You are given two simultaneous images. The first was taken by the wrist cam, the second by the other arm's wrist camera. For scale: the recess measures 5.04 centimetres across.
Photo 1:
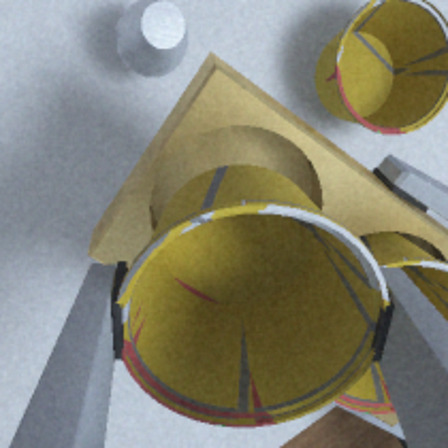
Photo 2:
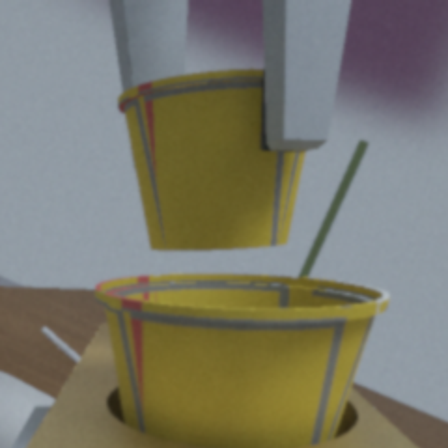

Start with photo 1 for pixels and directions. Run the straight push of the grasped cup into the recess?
No. Tilt the grasped cup's back end 2 degrees to the right and 2 degrees nearer to the camera, pivoting on its leading end. Shift the grasped cup 5 mm further from the camera. Then slide it straight in.
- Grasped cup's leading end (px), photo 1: [237, 240]
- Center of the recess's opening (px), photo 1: [236, 212]
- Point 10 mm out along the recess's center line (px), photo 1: [240, 226]
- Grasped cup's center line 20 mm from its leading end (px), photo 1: [243, 282]
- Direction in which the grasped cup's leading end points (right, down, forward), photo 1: [-0.02, -0.56, 0.82]
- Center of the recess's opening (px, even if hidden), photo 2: [208, 342]
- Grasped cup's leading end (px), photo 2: [217, 245]
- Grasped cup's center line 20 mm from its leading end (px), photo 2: [218, 170]
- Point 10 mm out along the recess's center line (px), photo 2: [210, 308]
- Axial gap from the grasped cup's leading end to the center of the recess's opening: 28 mm
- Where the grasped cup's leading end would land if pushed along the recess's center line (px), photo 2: [212, 338]
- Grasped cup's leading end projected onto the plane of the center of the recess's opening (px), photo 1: [227, 199]

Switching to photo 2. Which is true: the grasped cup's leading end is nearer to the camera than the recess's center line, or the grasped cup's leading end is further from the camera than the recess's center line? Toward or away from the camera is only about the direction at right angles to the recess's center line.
Further

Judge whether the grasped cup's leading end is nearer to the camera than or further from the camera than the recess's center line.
Further
